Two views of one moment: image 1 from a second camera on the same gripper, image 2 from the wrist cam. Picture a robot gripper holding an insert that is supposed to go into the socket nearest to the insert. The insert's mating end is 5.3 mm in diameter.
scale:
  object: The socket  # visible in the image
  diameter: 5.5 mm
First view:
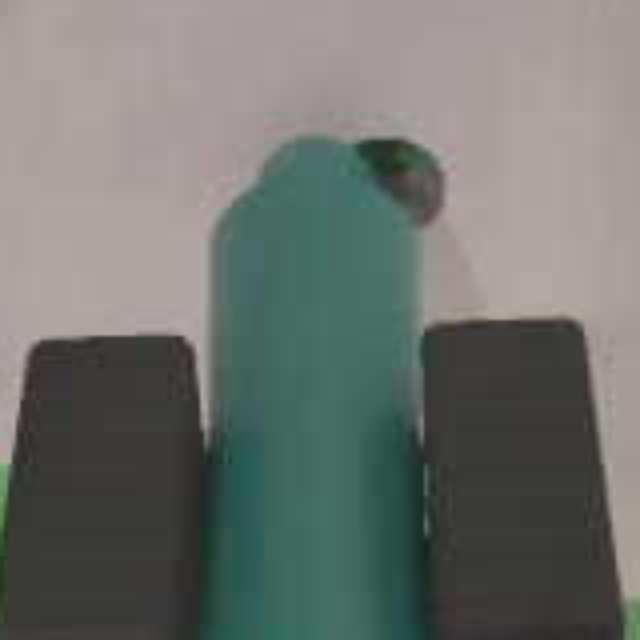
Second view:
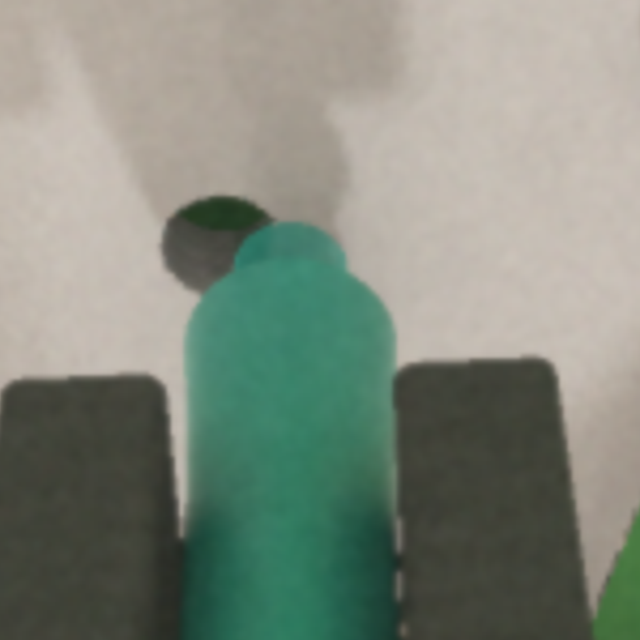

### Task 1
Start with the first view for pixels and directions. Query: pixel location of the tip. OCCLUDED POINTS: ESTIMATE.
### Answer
[315, 183]

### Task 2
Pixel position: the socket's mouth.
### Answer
[385, 190]

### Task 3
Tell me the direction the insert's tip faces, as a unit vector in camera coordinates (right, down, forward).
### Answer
[-0.06, -0.60, 0.80]

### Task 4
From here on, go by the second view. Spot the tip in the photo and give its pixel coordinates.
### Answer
[291, 267]

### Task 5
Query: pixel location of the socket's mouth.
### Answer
[222, 248]

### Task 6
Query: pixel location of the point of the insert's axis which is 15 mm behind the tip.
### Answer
[290, 467]

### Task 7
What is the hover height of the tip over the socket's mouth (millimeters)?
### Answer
0.6 mm

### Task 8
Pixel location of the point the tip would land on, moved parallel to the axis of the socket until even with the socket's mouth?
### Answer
[290, 260]

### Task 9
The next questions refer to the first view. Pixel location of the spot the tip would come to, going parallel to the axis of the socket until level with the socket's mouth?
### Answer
[316, 176]

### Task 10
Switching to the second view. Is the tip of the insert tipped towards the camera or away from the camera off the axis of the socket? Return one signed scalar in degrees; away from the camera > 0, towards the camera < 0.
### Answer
0.3

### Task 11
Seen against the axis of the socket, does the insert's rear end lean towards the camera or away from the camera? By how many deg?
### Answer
Towards, 0.3 deg

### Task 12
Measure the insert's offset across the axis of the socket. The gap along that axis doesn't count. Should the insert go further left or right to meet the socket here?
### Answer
left

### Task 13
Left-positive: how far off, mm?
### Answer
-3.1 mm

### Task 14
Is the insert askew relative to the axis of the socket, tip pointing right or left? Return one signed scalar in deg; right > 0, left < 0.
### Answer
0.8

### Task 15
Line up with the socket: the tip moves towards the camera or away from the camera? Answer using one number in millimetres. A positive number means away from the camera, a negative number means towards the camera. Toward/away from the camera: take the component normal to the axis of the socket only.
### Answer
-0.7

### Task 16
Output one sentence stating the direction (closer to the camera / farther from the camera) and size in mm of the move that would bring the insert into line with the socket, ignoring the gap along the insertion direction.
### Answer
Move it 0.7 mm closer to the camera.
